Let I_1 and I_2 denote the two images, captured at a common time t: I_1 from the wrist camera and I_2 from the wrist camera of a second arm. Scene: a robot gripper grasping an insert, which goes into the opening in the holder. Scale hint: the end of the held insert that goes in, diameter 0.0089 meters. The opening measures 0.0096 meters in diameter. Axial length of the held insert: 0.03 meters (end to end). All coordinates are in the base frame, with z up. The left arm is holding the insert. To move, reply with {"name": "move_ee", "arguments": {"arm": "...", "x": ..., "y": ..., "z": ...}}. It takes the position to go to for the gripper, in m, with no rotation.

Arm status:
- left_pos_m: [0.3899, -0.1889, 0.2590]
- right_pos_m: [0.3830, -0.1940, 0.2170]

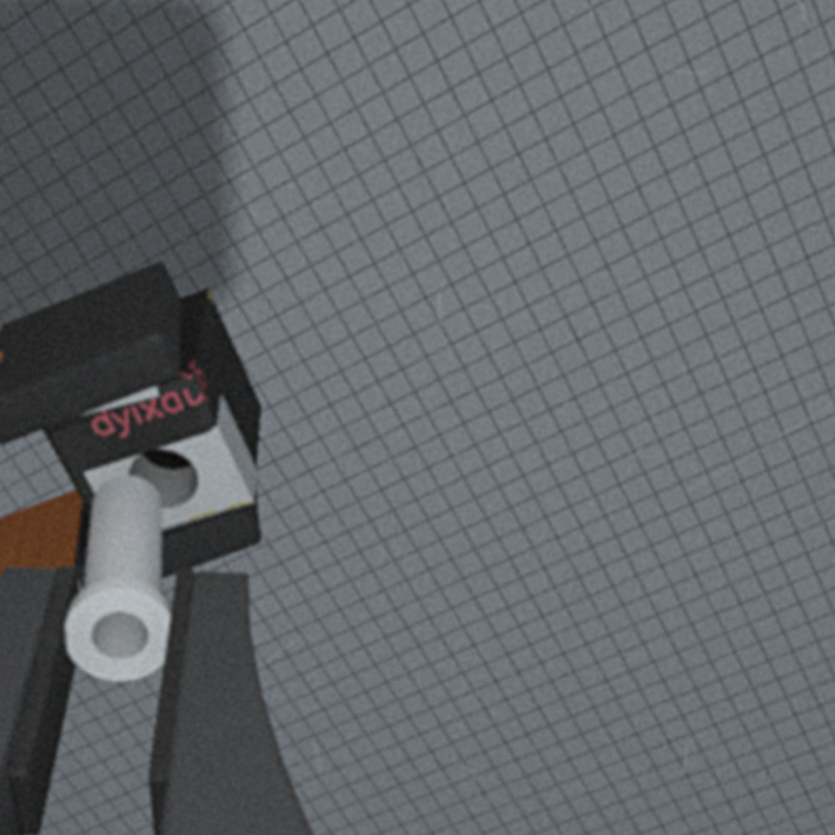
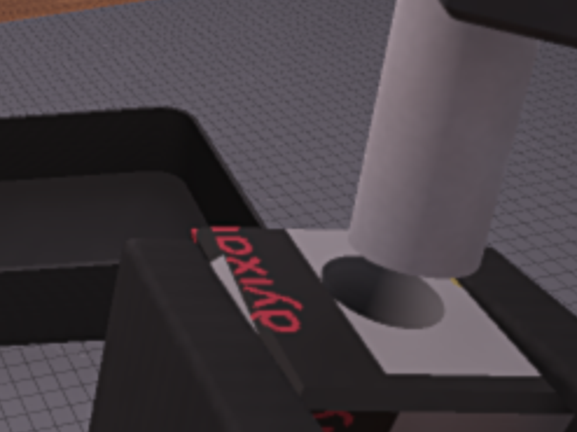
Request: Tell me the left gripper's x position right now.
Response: 0.3899 m
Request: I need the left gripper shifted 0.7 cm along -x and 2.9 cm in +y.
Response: {"name": "move_ee", "arguments": {"arm": "left", "x": 0.3829, "y": -0.1599, "z": 0.2590}}
